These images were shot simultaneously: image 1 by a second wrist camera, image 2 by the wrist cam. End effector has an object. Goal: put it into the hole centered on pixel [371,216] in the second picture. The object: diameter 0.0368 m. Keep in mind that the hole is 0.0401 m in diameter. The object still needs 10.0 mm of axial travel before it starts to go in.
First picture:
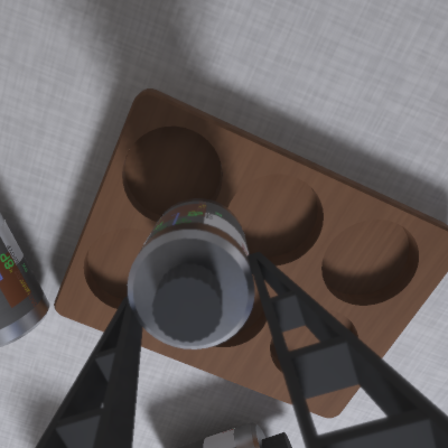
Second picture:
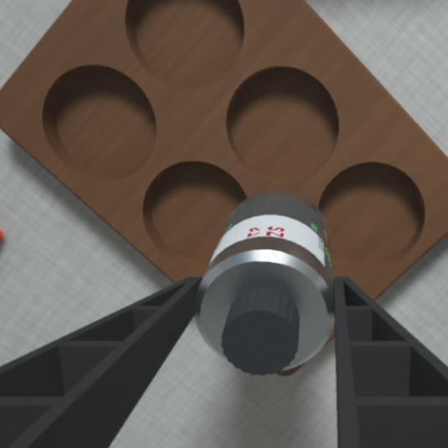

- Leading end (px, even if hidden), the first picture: [198, 243]
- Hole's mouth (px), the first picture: [129, 271]
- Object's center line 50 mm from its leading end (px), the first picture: [191, 286]
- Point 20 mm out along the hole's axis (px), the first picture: [124, 293]
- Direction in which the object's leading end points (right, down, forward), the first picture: [0.11, -0.26, 0.96]
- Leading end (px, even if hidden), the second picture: [278, 237]
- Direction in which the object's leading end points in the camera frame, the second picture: [-0.02, -0.41, 0.91]
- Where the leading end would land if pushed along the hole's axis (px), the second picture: [280, 231]
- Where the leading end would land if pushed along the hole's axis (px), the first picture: [197, 234]
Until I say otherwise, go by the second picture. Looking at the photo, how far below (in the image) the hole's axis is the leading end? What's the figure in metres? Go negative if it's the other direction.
0.0057
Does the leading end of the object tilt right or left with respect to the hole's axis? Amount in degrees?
Left, 1°
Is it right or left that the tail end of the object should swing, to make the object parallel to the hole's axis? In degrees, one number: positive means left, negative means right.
1
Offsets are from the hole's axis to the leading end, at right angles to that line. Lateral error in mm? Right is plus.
-33.7 mm
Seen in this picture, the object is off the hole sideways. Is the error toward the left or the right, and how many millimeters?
Toward the left, 33.7 mm
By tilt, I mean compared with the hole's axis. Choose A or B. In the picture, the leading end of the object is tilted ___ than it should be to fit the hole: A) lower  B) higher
B
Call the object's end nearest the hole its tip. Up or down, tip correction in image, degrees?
Down 8°
